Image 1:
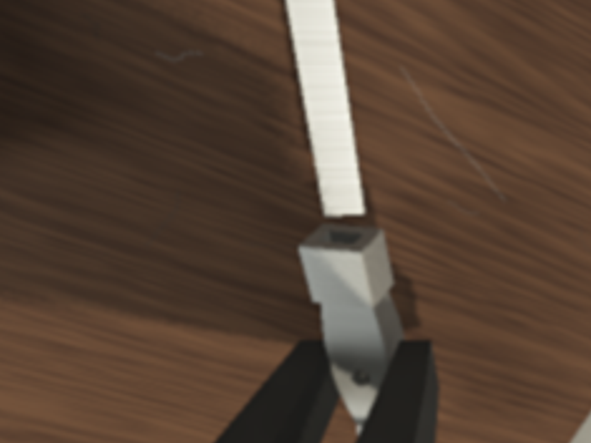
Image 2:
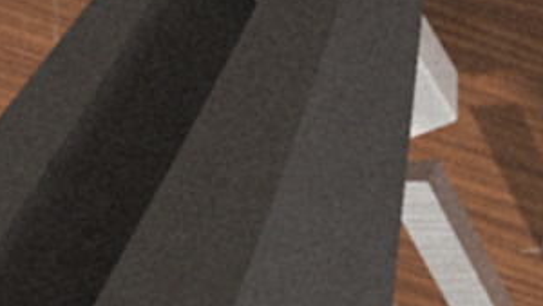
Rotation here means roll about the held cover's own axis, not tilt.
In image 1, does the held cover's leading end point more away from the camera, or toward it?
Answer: Toward

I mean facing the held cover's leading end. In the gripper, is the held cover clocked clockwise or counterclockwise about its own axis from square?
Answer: Clockwise

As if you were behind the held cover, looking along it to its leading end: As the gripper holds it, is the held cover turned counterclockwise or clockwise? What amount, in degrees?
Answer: 11 degrees counterclockwise
